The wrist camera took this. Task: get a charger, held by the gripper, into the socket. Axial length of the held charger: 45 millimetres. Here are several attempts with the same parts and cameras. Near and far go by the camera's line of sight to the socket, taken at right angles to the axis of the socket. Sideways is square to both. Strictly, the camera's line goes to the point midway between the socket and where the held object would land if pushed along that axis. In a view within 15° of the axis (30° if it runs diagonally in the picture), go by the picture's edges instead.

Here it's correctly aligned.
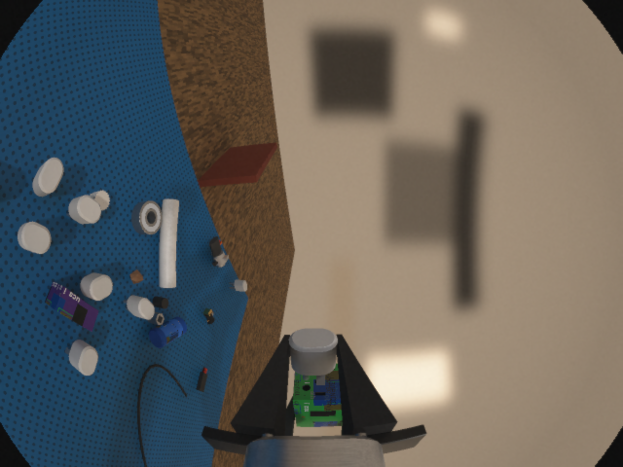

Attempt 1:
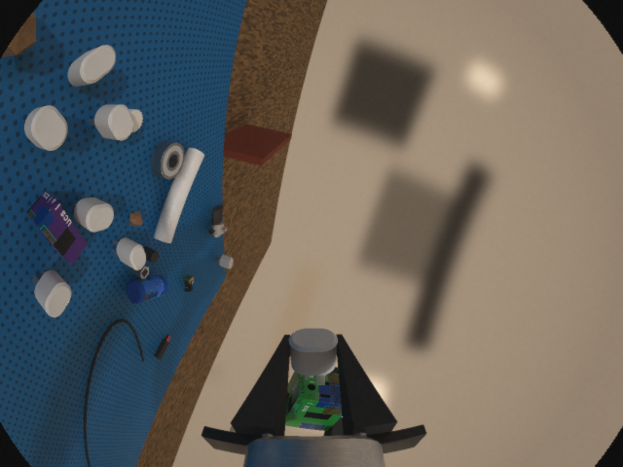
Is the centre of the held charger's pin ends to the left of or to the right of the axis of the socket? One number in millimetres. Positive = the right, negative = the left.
-7
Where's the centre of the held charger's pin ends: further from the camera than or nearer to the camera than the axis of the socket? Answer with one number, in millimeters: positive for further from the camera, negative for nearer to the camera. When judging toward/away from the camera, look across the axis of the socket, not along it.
+1
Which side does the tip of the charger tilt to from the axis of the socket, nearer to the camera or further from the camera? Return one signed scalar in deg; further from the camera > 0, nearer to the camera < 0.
+8.8

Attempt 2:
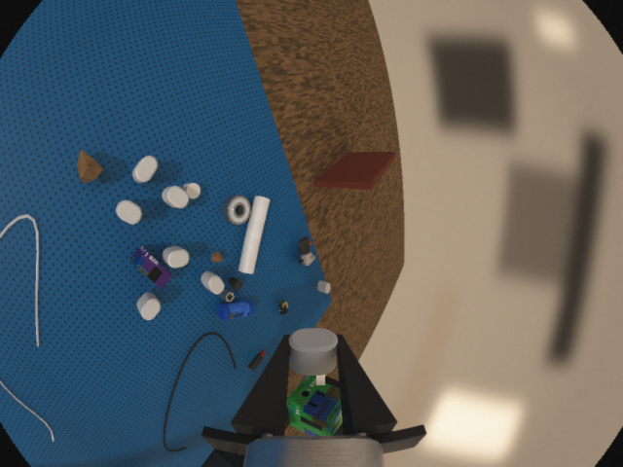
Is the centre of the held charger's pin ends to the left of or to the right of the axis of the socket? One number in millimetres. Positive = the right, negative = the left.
+1
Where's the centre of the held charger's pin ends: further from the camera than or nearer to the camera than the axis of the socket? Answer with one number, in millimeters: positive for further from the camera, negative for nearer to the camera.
+2
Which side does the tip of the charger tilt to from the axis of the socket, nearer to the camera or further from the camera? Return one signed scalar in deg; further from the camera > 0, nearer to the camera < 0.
+1.7

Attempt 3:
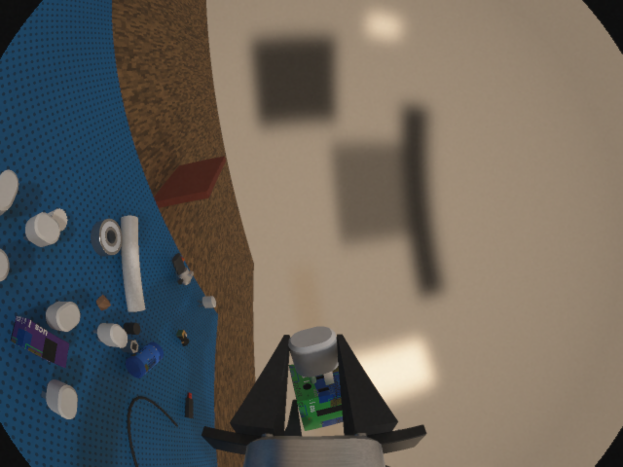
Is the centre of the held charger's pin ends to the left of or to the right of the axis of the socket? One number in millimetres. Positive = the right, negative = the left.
+5
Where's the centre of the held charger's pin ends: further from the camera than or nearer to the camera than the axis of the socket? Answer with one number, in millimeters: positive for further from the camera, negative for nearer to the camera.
+2
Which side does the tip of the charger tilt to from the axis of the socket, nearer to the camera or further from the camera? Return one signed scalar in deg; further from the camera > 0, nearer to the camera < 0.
-2.3

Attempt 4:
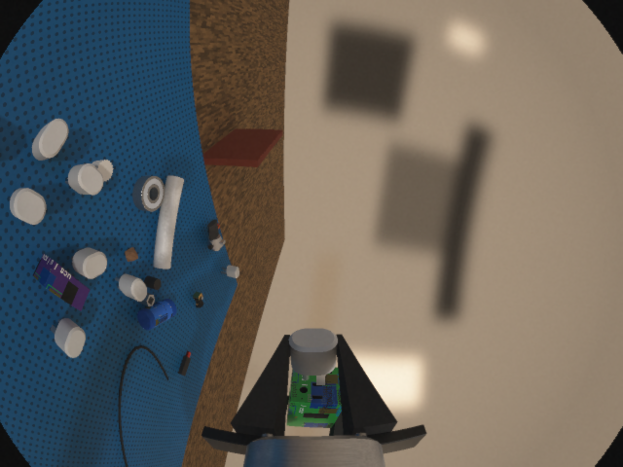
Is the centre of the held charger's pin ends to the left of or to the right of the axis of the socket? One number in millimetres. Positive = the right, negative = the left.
0
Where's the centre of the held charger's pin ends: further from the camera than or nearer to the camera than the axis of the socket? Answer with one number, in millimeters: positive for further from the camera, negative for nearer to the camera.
+2
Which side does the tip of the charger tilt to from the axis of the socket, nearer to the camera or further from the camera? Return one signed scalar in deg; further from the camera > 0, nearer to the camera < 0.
-0.5

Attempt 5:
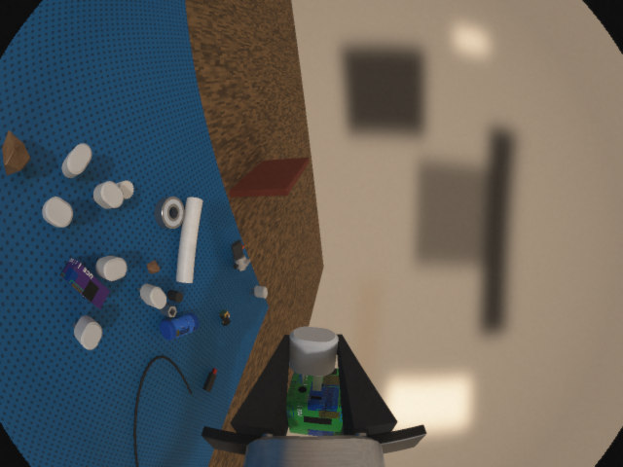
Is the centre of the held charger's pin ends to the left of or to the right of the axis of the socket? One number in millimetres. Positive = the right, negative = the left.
0
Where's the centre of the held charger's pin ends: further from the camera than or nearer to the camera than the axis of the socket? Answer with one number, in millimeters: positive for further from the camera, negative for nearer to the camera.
+2
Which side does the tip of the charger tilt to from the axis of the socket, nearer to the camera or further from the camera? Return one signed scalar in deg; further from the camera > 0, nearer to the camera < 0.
-6.8
